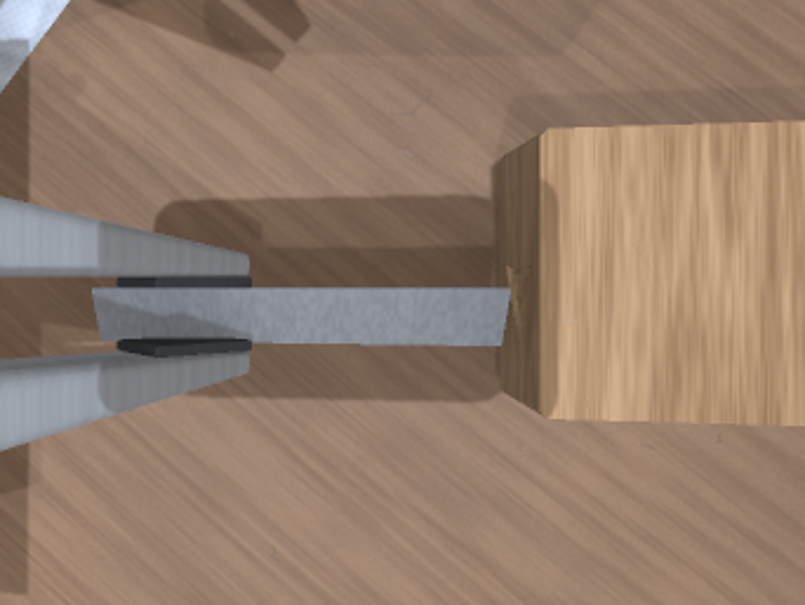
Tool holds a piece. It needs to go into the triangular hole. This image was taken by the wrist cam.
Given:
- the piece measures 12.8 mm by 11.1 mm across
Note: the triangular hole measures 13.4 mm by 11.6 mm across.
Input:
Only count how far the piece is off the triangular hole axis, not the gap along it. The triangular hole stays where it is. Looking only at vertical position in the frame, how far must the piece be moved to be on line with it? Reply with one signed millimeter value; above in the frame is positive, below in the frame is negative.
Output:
+3.4 mm
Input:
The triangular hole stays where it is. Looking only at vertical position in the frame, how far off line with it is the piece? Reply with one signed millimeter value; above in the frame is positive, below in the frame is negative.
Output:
-3.4 mm
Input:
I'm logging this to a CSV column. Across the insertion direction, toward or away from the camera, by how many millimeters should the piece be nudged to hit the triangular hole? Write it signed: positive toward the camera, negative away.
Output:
3.9
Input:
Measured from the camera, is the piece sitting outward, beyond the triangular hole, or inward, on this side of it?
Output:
Outward
